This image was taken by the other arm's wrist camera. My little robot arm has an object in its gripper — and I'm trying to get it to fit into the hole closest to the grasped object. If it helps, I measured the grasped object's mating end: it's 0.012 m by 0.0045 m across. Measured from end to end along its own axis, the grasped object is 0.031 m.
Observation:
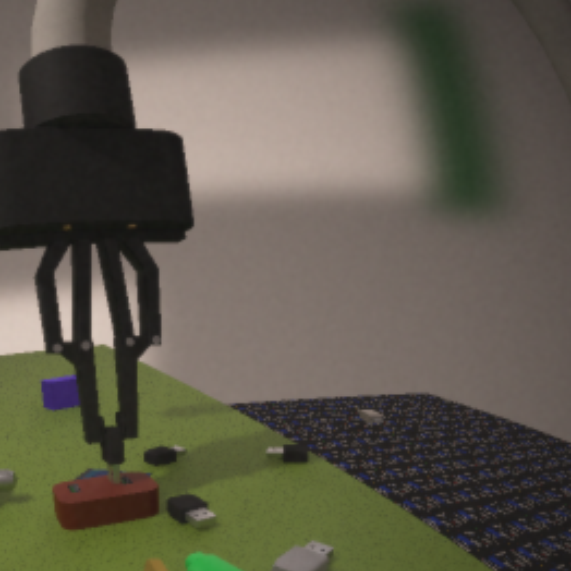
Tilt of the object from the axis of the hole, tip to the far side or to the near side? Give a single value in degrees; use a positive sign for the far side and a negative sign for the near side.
-3

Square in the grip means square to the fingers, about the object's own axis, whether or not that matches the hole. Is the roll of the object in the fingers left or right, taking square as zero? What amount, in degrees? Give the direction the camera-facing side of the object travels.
Unclear from this view: probably between 40° left and 9° right. I'd look again from closer, or from another side.

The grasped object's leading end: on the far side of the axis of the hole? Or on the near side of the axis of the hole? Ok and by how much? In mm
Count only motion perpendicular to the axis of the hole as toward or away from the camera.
Hard to tell from this view: probably between 9.0 mm to the near side and 7.0 mm to the far side. I'd look again from closer, or from another side.

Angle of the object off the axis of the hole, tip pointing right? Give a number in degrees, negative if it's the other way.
0

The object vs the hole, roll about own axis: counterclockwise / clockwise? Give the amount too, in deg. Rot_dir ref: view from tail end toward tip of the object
Can't tell exactly from this view: somewhere between 20° clockwise and 28° counterclockwise. I'd look again from closer, or from another side.

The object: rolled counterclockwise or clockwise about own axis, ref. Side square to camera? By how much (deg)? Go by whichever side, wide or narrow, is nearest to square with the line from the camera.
Hard to tell from this view: probably between 20° clockwise and 29° counterclockwise. I'd look again from closer, or from another side.
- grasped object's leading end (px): (114, 481)
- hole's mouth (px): (124, 480)
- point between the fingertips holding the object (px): (111, 439)
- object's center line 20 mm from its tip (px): (112, 447)
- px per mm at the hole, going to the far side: 0.6
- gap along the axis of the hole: 0.4 mm
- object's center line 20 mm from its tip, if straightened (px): (112, 447)
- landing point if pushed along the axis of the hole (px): (114, 481)
